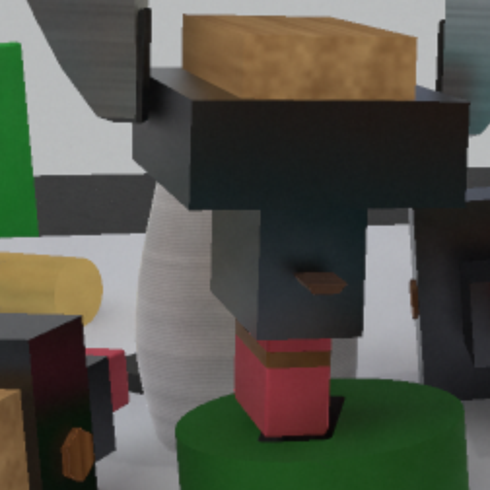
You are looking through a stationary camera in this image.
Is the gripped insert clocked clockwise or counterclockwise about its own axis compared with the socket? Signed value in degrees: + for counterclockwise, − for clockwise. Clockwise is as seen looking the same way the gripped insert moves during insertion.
21.0

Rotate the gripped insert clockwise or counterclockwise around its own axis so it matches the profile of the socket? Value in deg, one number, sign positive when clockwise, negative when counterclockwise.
21.0

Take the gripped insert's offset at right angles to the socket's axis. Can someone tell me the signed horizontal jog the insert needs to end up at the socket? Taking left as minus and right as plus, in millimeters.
+4 mm

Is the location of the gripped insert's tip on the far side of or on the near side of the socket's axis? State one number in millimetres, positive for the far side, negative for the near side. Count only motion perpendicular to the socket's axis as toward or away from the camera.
-4

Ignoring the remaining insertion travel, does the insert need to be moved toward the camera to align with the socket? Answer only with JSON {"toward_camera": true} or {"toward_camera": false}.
{"toward_camera": false}

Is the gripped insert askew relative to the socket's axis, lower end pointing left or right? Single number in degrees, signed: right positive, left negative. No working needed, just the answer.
-6.0

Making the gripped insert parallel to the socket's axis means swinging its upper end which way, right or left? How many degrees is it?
left, 6.0°

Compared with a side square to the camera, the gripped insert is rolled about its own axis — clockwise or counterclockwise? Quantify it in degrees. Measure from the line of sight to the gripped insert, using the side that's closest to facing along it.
counterclockwise, 14.0°

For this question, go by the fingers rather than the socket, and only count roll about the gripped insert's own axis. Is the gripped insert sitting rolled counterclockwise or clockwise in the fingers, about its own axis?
counterclockwise

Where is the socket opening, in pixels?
(303,418)

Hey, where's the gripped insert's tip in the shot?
(279,415)

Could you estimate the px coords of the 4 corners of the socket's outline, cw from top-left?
(277,398), (346,395), (331,440), (255,442)

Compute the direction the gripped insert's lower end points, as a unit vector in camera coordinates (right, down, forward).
[-0.03, 0.99, 0.12]

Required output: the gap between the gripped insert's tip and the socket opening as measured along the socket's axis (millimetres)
2 mm

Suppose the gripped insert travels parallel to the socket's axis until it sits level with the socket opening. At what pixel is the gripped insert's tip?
(280,426)
